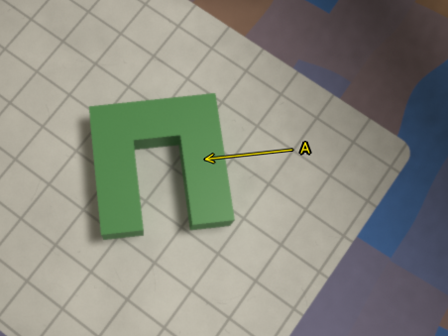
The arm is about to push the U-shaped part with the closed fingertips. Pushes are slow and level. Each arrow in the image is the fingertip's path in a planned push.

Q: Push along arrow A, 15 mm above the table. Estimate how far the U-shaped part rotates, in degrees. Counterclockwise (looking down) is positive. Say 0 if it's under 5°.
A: 0
